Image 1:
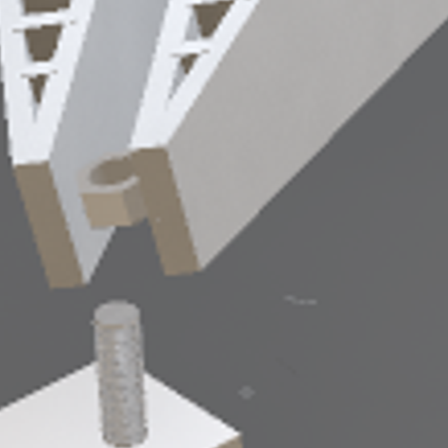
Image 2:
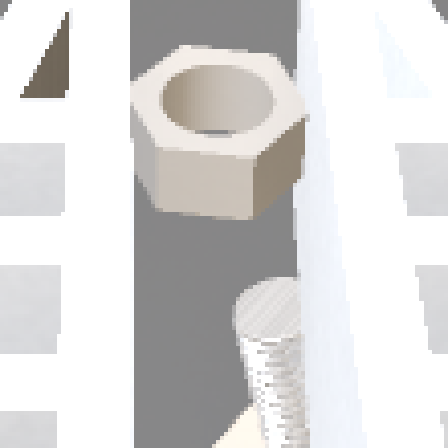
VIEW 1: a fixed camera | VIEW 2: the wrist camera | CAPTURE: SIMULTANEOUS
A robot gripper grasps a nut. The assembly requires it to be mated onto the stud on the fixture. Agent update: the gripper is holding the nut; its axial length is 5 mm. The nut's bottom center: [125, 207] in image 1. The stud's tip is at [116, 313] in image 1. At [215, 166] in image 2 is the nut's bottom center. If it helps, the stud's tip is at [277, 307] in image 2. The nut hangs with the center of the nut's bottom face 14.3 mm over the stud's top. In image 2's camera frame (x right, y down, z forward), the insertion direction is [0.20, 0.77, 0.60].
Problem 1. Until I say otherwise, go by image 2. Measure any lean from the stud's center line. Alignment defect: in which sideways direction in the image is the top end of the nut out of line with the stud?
Right

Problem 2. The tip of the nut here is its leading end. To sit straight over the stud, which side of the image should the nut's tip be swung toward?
Right

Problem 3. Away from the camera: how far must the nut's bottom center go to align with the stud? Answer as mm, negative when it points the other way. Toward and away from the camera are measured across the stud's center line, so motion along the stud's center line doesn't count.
1.9

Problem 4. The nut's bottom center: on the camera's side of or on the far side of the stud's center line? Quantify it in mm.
Camera's side, 1.9 mm
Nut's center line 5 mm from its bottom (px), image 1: [114, 172]
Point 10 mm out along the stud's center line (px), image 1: [111, 245]
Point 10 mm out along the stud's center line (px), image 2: [251, 191]
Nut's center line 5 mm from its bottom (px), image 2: [217, 101]
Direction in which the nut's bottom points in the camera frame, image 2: [0.00, 0.79, 0.61]
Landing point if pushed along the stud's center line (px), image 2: [255, 334]
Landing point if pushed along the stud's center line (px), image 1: [131, 305]
